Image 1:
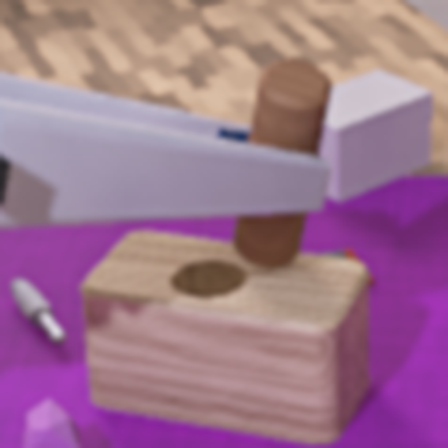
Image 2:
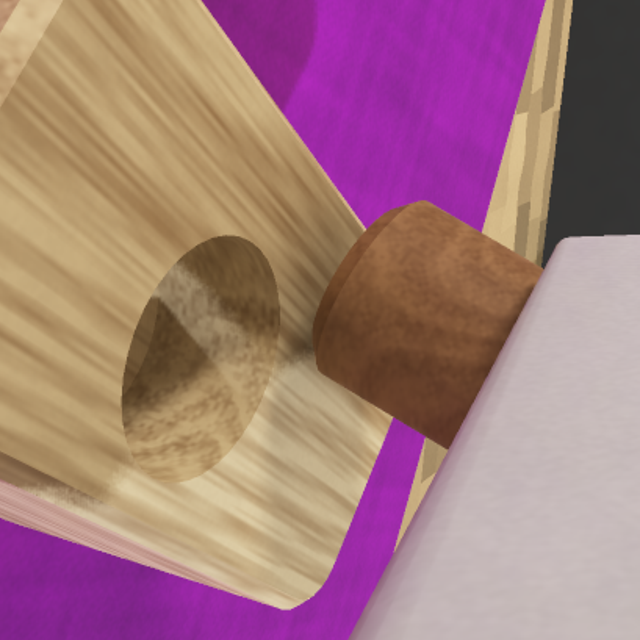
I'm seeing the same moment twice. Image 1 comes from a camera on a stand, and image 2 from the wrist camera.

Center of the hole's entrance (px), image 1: [208, 278]
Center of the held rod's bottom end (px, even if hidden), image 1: [265, 247]
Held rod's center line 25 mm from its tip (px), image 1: [276, 188]
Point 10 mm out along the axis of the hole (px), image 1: [207, 249]
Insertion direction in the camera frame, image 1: [0.01, 0.92, 0.38]
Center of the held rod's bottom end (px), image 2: [361, 278]
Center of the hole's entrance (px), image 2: [208, 359]
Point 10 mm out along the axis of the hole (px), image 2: [302, 384]
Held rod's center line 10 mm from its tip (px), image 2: [441, 326]
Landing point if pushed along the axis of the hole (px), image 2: [324, 269]
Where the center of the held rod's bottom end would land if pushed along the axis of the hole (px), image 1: [266, 260]
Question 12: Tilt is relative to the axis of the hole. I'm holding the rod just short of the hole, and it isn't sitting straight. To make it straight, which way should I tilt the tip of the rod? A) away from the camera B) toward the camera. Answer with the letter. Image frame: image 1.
B
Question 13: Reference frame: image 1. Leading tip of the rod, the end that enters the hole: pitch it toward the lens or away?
Toward the lens
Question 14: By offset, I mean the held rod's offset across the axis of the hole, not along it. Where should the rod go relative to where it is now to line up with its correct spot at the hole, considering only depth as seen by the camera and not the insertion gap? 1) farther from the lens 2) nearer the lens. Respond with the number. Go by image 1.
2
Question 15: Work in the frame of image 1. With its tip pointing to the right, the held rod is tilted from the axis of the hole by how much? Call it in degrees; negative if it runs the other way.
-8
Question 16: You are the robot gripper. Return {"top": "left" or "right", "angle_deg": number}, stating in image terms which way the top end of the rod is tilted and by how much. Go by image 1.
{"top": "right", "angle_deg": 8}
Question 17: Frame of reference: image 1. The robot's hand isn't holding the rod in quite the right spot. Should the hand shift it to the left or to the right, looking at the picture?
It should shift it to the left.
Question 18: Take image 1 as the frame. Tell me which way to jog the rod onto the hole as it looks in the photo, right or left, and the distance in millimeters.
Left, 17.7 millimeters
